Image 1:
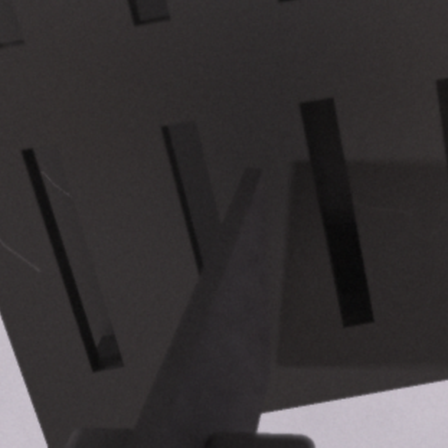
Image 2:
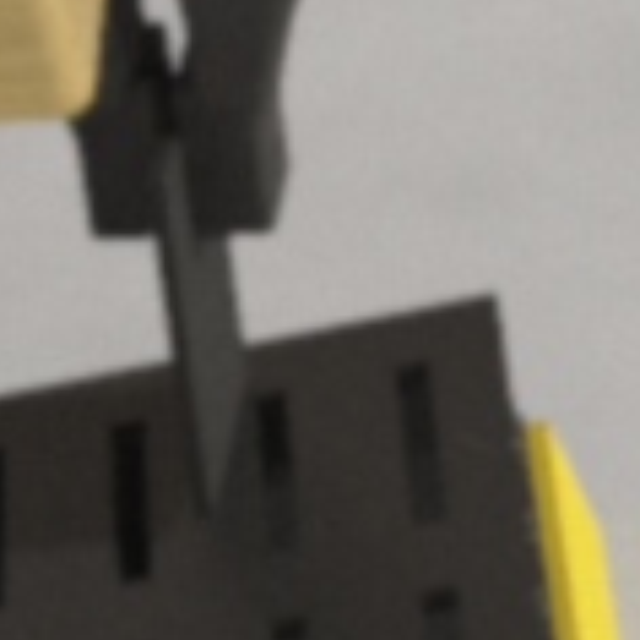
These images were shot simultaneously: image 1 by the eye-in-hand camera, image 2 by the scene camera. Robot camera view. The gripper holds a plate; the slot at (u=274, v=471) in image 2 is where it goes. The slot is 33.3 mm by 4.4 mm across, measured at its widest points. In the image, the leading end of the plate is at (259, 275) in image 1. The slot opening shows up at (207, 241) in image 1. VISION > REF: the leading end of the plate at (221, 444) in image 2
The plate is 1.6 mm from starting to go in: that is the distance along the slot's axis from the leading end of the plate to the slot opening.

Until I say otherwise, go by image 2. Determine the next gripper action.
Swing the plate's rear end 5.6° left, pivoting on its leading end. Twist it 9.9° counterclockwise, as seen from its rear end. Shift the plate 5.3 mm right and 5.9 mm toward the camera. Then push it straight in.
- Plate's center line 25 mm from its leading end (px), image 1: (213, 426)
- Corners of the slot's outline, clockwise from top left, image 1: (160, 126), (195, 120), (250, 344), (218, 350)
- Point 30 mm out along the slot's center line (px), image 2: (219, 253)
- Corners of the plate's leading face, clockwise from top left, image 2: (230, 371), (248, 371), (212, 519), (193, 520)
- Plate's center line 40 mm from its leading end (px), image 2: (179, 143)
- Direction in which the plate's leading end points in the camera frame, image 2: [0.12, 0.77, 0.63]
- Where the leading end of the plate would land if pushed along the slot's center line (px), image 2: (224, 455)
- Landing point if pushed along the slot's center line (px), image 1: (260, 268)
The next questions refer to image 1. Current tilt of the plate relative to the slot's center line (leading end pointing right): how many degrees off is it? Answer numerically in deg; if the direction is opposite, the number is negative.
4.7
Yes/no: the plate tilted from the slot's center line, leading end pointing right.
Yes
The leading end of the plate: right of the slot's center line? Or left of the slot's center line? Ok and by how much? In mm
Right, 7.4 mm
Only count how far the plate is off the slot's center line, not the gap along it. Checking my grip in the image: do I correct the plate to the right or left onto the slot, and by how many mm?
Left, 7.4 mm
